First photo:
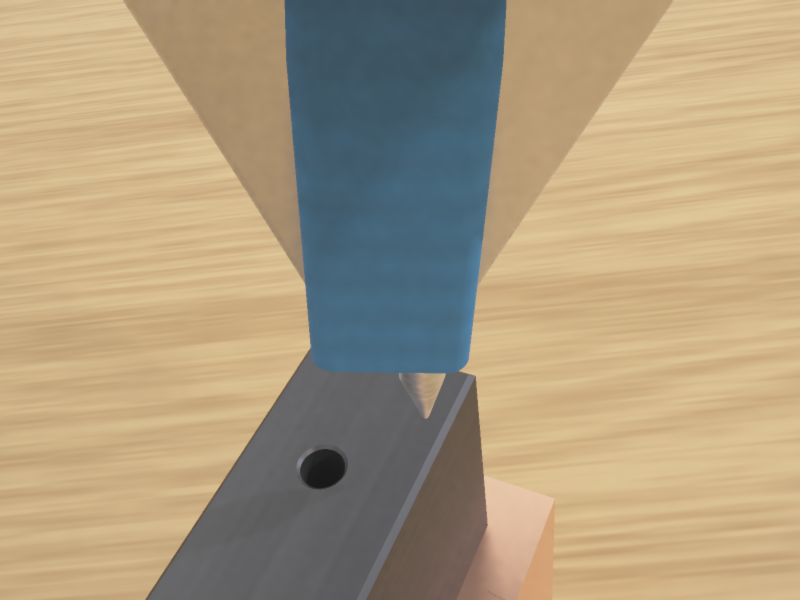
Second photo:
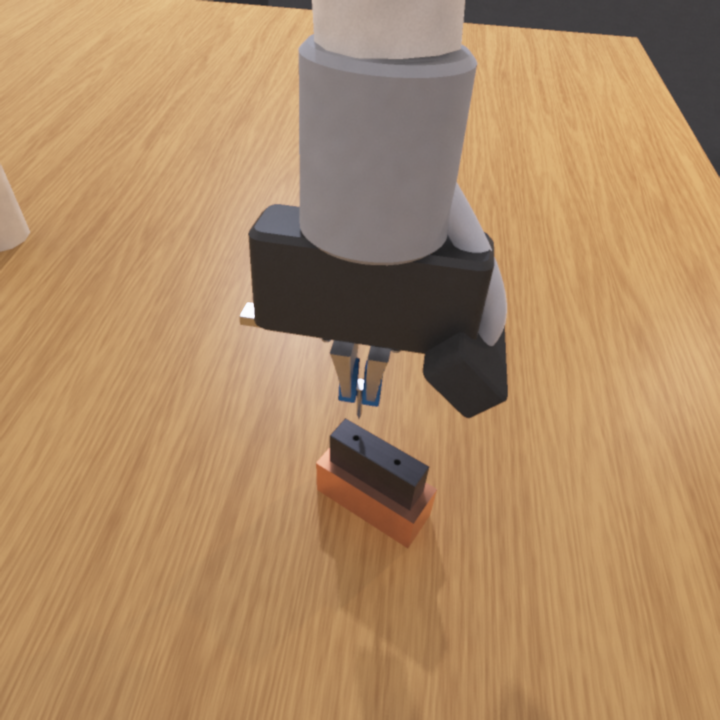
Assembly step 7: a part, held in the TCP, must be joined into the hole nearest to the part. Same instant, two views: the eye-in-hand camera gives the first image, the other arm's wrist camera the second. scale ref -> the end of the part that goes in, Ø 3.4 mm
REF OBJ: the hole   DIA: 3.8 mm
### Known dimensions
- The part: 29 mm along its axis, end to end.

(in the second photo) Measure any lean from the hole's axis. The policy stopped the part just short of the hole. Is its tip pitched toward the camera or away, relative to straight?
Its tip is pitched toward the camera.

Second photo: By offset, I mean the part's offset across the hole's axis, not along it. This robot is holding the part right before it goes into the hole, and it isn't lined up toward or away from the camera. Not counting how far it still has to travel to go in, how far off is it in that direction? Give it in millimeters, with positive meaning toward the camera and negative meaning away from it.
-9 mm

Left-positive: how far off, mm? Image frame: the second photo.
-1 mm

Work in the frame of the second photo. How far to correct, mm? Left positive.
1 mm

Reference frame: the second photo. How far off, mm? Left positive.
-1 mm
